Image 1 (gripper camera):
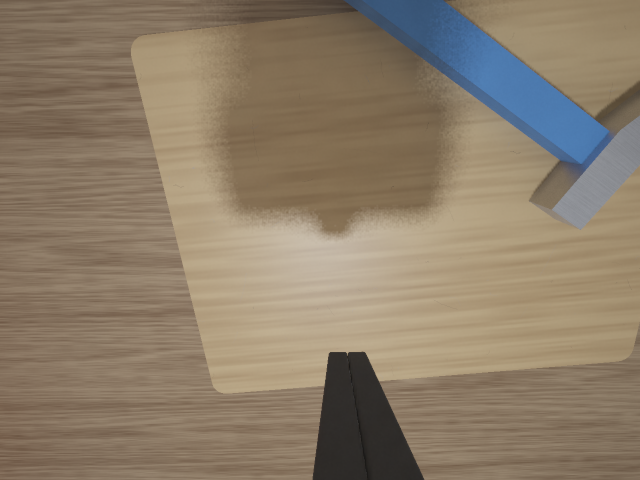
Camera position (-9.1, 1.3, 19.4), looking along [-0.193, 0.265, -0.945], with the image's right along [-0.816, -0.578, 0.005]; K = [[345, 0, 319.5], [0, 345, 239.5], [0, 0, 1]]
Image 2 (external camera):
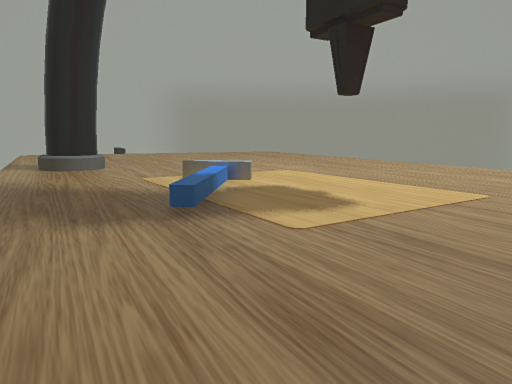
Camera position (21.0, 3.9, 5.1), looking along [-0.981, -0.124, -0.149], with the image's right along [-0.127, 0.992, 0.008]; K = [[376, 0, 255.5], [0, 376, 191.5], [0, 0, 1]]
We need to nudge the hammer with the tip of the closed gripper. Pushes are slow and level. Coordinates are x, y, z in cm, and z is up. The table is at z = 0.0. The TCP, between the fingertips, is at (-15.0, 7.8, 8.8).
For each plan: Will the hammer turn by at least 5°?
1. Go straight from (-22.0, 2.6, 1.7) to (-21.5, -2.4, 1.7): No.
